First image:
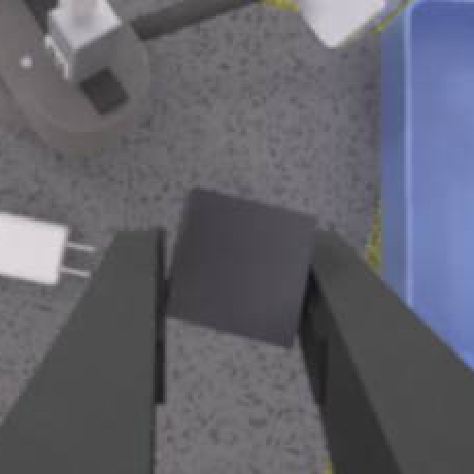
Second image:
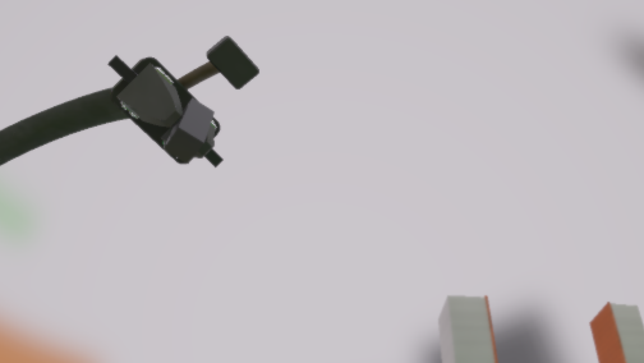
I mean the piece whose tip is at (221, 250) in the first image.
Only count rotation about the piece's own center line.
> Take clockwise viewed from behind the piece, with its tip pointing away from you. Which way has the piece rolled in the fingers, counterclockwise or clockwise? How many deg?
Clockwise, 14°

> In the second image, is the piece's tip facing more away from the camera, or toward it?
Toward

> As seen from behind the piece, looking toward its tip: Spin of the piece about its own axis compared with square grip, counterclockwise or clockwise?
Clockwise
